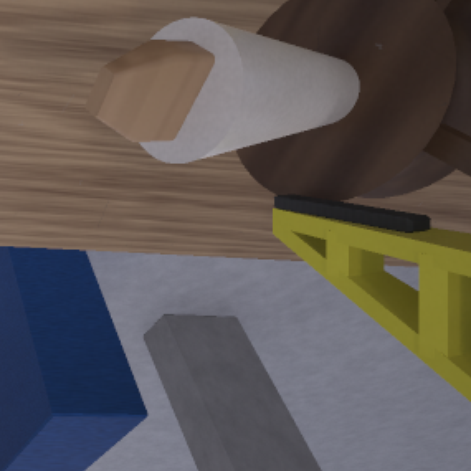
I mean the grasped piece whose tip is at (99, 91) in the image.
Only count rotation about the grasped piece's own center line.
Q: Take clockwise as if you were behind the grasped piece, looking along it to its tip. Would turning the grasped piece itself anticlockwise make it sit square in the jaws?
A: no
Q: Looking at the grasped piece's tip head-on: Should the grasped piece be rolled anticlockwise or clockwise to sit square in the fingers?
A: anticlockwise
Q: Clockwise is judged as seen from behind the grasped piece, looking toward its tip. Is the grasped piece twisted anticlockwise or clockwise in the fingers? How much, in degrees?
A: 31 degrees anticlockwise
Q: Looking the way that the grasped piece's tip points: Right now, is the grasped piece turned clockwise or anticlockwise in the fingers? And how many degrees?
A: 31 degrees anticlockwise
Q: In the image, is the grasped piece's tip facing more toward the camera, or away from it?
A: toward
